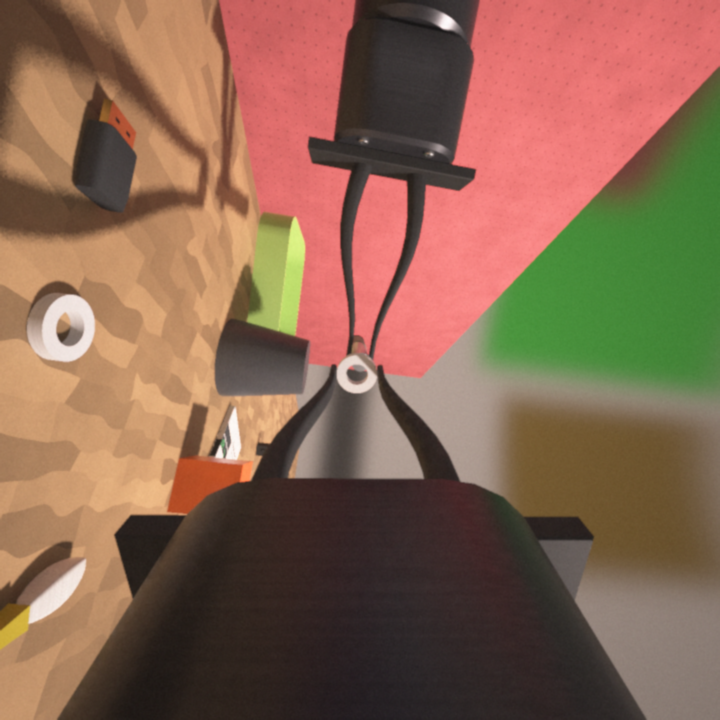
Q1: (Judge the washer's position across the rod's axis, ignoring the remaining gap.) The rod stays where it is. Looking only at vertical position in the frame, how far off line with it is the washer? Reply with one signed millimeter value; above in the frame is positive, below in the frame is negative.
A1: -1 mm

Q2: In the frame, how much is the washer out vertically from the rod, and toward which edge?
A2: 1 mm, toward the bottom edge

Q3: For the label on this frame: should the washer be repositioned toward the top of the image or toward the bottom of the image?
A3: Top

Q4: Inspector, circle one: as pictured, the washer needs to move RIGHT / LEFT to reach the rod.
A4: Right

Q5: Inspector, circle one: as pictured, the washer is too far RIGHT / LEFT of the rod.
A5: Left

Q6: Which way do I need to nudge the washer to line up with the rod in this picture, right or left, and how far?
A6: Right, 3 mm
